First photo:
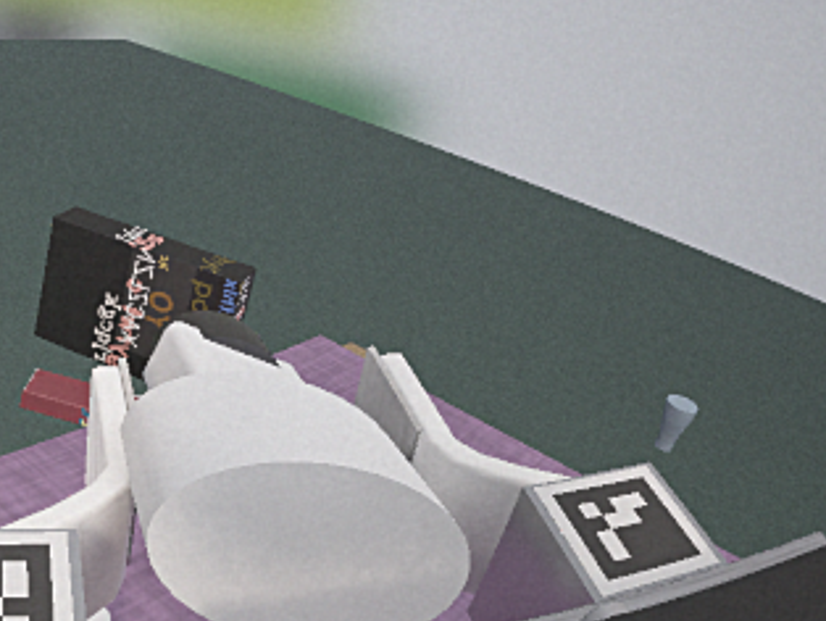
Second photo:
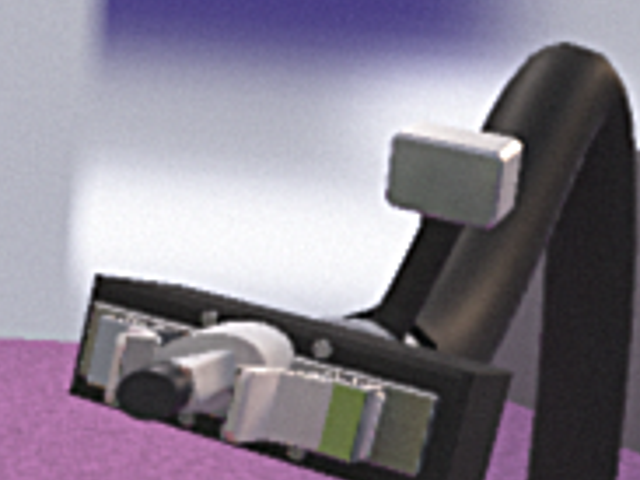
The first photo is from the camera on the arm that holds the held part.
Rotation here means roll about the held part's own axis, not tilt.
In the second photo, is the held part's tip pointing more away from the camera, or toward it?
toward
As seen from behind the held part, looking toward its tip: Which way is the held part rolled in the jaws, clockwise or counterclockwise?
clockwise
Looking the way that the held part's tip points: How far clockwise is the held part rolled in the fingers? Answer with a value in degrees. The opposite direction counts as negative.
+24
